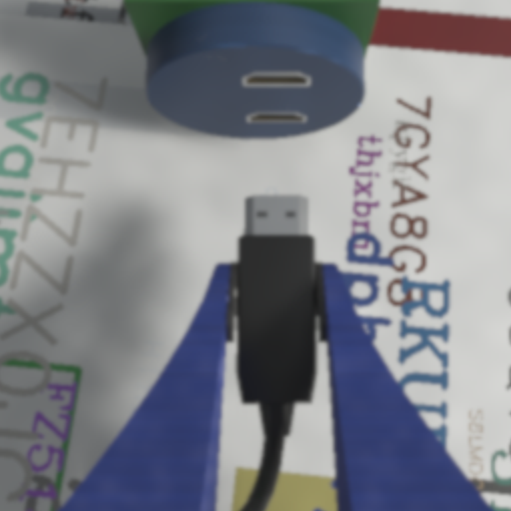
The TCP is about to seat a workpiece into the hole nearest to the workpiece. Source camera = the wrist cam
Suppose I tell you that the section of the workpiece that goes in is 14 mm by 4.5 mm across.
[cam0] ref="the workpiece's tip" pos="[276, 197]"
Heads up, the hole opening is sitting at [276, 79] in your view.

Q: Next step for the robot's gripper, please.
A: It's lined up and straight, so push it straight in.
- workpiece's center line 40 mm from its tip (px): [276, 388]
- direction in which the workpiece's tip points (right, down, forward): [0.00, -0.96, 0.28]
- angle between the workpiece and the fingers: 37°
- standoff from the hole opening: 28.6 mm
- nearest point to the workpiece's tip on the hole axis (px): [276, 197]
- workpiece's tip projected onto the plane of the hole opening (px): [276, 79]
